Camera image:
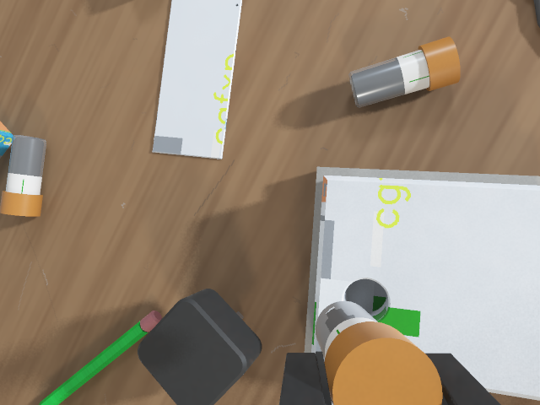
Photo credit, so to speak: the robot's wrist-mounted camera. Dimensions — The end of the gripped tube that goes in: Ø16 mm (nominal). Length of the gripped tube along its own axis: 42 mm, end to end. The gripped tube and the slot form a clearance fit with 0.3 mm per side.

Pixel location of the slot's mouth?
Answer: [365, 301]
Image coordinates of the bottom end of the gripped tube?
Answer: [343, 329]
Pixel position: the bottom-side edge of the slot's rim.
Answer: [365, 323]
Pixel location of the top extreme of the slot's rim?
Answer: [365, 279]
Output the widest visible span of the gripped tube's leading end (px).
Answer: 52 px
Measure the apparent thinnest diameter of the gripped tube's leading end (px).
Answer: 51 px
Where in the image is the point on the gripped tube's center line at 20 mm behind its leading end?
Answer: [359, 352]
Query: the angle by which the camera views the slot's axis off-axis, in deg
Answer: 12 deg
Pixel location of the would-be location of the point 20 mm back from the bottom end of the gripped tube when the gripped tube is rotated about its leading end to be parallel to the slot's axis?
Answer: [337, 352]
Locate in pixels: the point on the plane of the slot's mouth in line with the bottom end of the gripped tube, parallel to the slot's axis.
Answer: [351, 299]
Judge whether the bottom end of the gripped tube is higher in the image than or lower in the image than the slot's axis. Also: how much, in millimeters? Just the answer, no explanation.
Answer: Higher, 0.5 mm
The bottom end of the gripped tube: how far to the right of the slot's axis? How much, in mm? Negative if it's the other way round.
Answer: -5.4
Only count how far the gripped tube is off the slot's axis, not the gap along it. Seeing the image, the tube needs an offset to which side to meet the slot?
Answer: The right
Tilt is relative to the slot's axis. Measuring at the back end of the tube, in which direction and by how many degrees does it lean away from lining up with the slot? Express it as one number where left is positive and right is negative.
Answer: -14°
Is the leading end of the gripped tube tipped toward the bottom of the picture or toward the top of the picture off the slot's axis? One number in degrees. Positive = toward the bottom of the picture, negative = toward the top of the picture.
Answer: 1
